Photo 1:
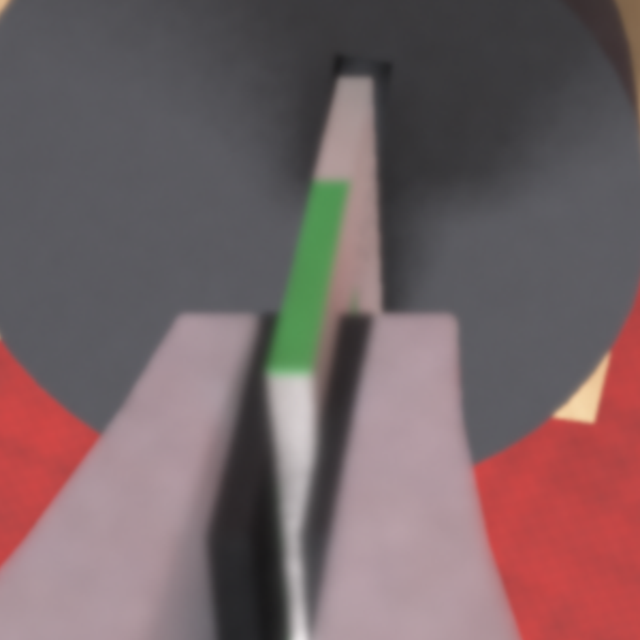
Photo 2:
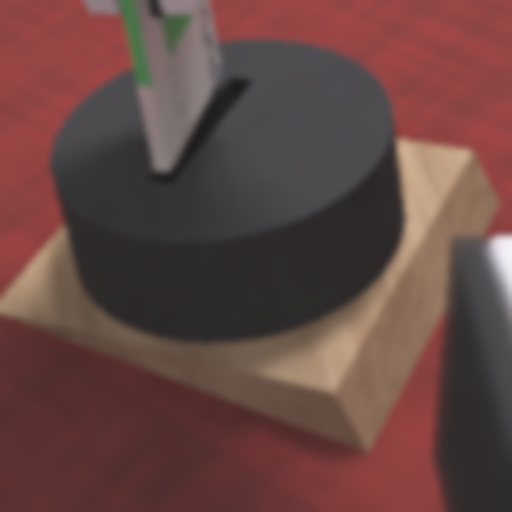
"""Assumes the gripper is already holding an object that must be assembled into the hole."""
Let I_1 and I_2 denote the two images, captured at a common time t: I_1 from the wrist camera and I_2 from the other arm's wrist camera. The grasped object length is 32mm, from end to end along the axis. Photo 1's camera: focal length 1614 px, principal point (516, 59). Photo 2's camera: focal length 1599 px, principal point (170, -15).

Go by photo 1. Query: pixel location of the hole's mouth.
(340, 226)

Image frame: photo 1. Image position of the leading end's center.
(363, 236)

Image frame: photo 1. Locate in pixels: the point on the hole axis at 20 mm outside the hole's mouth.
(304, 405)

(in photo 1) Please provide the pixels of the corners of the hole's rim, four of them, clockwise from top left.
(334, 53), (393, 62), (344, 382), (291, 375)

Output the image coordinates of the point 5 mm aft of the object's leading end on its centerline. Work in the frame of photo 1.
(356, 276)

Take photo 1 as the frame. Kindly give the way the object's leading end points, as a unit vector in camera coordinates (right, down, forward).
[0.01, -0.42, 0.91]

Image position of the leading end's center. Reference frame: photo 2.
(190, 120)

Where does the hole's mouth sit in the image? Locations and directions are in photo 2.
(202, 127)

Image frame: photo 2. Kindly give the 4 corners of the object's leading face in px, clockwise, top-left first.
(208, 72), (222, 73), (170, 172), (155, 171)

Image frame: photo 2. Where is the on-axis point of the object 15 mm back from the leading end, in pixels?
(172, 28)

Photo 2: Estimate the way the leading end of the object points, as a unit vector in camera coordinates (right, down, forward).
[0.17, 0.86, 0.47]

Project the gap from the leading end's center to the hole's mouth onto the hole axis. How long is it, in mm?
1.1 mm

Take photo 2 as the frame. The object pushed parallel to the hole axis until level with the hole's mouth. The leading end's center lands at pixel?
(191, 126)

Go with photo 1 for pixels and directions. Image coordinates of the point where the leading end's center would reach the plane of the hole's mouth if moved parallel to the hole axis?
(364, 227)

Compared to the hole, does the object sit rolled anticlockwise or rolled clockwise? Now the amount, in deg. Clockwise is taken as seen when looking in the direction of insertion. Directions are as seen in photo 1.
Anticlockwise, 10°

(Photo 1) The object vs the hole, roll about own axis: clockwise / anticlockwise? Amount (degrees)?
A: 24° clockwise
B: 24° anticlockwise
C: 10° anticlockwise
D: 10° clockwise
C
